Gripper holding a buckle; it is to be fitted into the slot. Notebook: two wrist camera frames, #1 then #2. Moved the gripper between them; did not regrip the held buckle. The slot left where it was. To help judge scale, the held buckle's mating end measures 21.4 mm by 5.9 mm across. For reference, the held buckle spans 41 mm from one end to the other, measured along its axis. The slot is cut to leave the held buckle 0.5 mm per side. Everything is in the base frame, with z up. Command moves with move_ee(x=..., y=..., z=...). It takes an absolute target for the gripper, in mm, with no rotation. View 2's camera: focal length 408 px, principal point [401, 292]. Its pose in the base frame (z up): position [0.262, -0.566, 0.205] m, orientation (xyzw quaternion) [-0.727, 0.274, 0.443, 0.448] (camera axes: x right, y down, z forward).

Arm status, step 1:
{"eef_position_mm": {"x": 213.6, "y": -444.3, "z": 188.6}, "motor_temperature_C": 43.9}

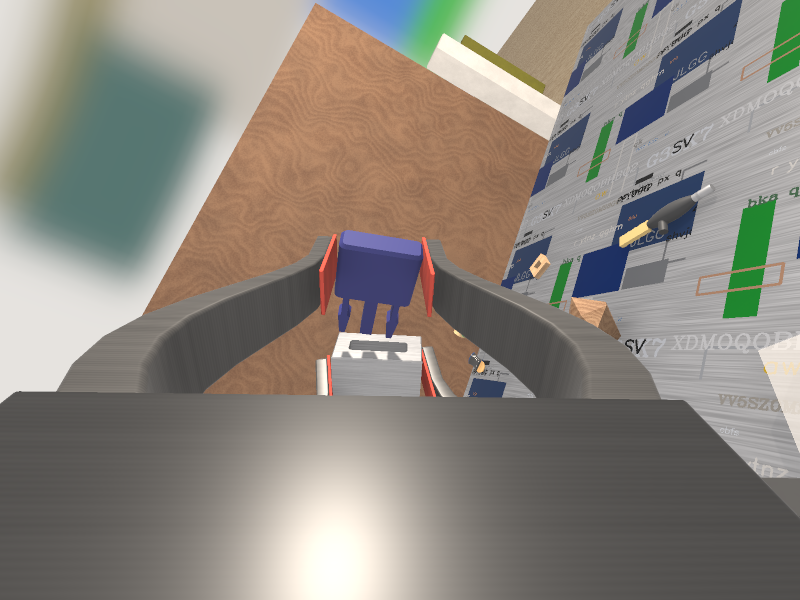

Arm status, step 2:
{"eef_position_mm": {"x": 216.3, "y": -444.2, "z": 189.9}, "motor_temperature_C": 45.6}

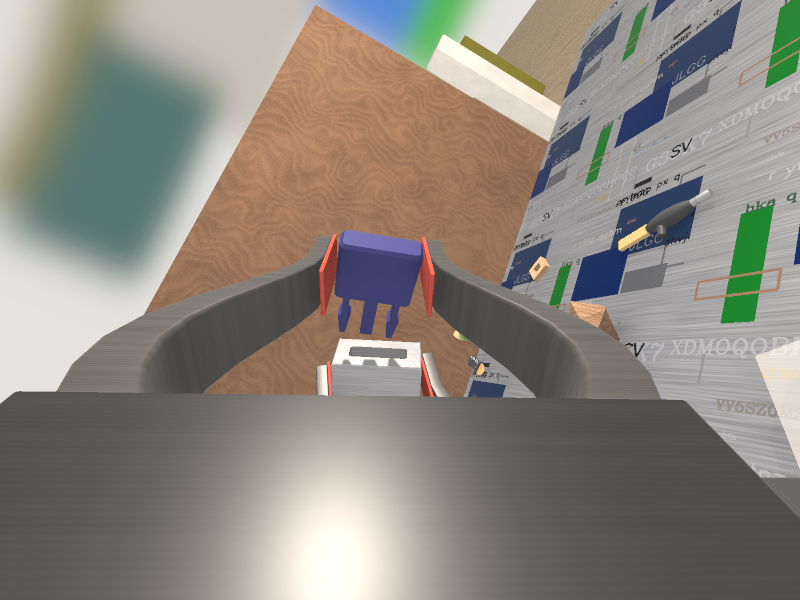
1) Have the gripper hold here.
move_ee(x=216.3, y=-444.2, z=189.9)

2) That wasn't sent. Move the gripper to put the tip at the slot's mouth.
move_ee(x=207.3, y=-441.8, z=180.6)

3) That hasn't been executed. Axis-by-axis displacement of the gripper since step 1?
{"x": 2.7, "y": 0.1, "z": 1.3}

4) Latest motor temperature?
45.6 C
